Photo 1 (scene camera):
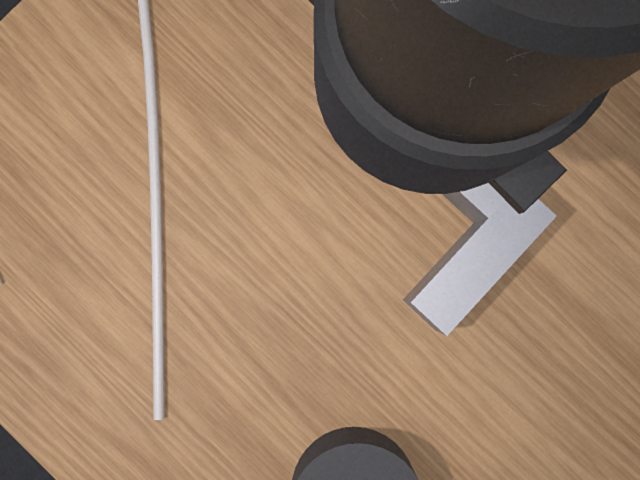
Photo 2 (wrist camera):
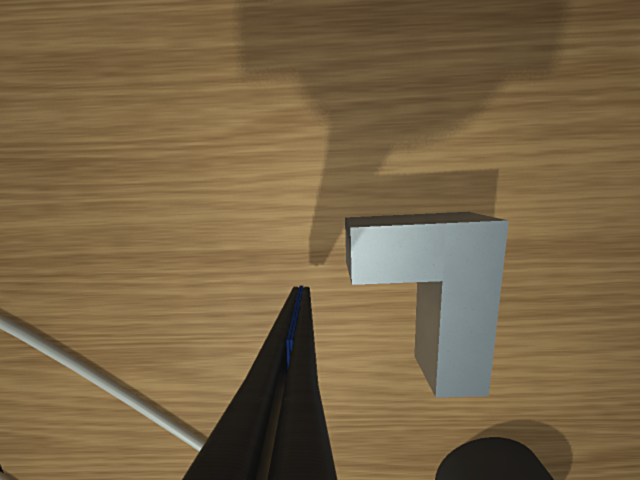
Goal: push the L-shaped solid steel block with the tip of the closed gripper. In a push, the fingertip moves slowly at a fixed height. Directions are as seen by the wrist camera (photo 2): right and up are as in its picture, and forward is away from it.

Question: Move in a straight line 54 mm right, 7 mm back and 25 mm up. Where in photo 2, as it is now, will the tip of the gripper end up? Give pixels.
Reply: [425, 246]

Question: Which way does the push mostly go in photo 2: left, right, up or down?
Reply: right

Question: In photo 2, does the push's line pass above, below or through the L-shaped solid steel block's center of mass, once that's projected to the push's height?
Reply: Above it

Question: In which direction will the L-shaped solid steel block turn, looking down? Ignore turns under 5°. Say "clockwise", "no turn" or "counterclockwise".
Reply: clockwise

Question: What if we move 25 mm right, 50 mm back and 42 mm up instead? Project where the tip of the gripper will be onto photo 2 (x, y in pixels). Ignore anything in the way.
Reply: [382, 187]

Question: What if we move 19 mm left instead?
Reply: [261, 300]
